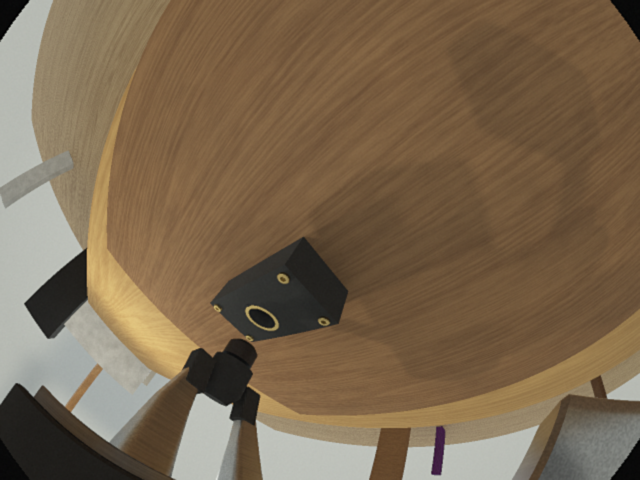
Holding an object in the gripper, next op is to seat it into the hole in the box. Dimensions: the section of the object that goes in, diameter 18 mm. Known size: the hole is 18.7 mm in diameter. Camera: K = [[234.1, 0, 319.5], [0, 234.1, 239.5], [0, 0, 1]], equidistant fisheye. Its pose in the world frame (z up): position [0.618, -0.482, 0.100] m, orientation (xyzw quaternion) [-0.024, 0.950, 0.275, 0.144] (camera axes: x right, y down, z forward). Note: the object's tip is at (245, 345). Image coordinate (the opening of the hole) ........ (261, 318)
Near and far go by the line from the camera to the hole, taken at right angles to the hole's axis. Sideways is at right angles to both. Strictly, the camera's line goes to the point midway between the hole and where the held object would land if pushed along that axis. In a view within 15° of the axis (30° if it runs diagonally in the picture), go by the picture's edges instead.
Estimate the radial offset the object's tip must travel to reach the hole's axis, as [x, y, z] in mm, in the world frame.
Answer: [0.0, 0.0, 0.0]
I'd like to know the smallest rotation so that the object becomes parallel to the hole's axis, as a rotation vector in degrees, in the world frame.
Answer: [0, 0, 0]
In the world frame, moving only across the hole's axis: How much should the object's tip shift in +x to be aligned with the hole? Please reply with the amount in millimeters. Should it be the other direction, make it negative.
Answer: 0
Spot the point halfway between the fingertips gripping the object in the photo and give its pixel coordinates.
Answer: (227, 375)
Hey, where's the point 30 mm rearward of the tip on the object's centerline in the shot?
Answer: (219, 387)
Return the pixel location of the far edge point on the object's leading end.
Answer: (243, 348)
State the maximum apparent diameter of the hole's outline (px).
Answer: 30 px
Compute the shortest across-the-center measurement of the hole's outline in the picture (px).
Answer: 15 px
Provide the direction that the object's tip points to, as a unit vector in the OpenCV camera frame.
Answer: [0.29, -0.51, 0.81]
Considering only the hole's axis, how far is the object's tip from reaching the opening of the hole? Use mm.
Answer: 21 mm
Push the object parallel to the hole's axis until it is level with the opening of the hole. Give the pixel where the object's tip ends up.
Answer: (261, 318)
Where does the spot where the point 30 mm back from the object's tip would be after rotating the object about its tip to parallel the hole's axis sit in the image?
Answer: (219, 387)
